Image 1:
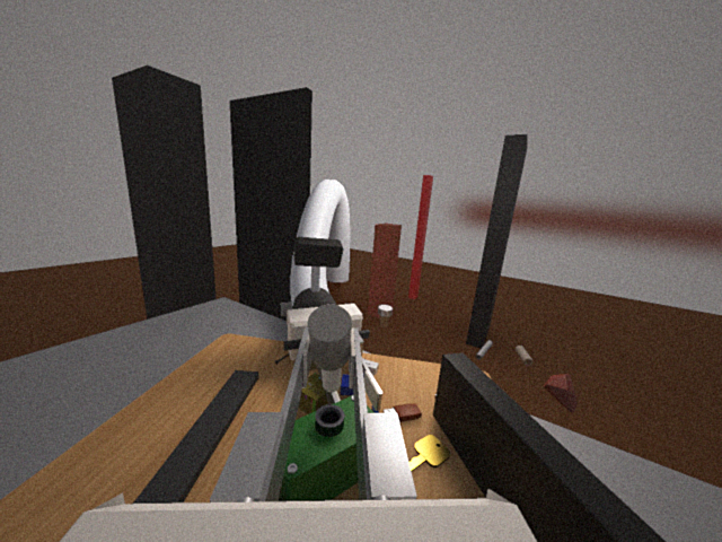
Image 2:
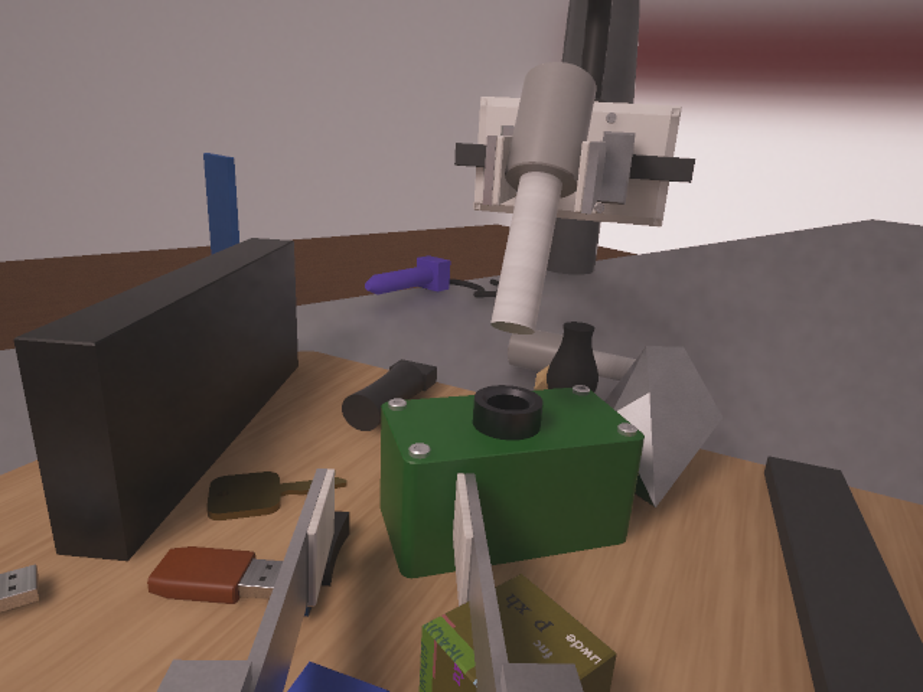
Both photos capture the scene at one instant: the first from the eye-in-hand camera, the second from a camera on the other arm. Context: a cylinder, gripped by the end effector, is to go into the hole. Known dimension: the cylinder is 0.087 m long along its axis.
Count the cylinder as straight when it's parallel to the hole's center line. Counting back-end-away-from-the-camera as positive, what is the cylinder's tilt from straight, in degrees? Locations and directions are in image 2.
31 degrees
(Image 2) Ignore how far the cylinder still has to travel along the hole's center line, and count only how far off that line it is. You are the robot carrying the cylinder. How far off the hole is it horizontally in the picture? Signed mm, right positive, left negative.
-1 mm
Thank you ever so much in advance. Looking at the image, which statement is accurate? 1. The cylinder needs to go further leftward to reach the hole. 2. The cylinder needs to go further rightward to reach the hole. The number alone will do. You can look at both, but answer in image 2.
2
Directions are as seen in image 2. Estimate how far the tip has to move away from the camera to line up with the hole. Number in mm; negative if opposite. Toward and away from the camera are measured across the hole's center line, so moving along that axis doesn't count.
4
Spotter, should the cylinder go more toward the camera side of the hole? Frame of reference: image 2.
No
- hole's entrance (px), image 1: (329, 415)
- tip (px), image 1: (331, 383)
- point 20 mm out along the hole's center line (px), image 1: (331, 394)
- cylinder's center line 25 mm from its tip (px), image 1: (331, 369)
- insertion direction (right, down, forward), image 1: [-0.07, 0.96, 0.26]
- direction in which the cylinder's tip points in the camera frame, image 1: [-0.07, 0.69, 0.72]
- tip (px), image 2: (512, 328)
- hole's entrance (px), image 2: (508, 398)
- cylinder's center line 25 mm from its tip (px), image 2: (527, 254)
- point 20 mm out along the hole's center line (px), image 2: (513, 343)
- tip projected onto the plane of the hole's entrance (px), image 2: (505, 404)
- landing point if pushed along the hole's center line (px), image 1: (330, 411)
